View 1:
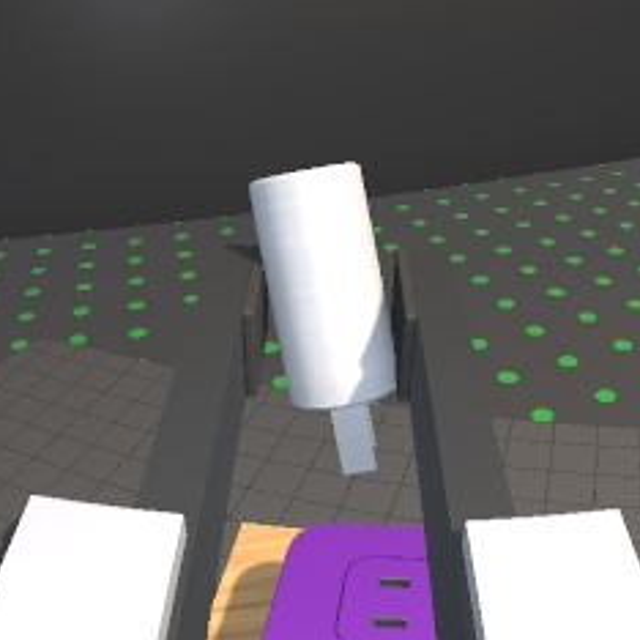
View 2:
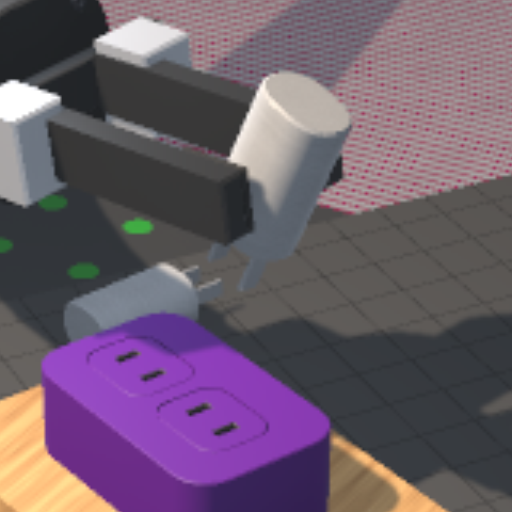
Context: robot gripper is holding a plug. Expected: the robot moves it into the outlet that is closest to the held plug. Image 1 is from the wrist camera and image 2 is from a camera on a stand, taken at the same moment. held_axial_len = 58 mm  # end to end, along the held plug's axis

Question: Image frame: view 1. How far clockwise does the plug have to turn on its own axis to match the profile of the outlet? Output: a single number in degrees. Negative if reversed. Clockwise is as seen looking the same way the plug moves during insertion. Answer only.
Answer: 7.8

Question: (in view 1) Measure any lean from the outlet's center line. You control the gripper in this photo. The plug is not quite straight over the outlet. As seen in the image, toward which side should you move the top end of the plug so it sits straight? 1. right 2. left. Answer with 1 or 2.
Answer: 1

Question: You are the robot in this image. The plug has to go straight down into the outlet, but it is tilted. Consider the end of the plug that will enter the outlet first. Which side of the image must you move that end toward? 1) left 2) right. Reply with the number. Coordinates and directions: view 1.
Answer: 1

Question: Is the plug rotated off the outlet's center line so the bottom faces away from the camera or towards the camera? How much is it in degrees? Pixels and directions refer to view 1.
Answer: 18.6° towards

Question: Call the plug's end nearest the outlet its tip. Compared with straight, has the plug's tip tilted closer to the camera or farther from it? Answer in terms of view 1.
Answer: Closer to the camera.
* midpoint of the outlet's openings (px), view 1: [391, 601]
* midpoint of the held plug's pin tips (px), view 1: [360, 460]
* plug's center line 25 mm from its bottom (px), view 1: [337, 342]
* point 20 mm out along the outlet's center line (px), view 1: [392, 546]
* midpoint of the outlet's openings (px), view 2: [212, 419]
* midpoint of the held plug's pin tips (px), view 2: [231, 273]
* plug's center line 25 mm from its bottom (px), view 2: [262, 202]
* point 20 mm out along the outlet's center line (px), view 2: [212, 358]
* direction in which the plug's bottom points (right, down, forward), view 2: [-0.32, 0.67, 0.67]
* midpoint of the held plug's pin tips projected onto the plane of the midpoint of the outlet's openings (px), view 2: [230, 412]
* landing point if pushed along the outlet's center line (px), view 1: [364, 599]

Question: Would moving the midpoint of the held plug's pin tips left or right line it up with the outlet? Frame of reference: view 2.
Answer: left
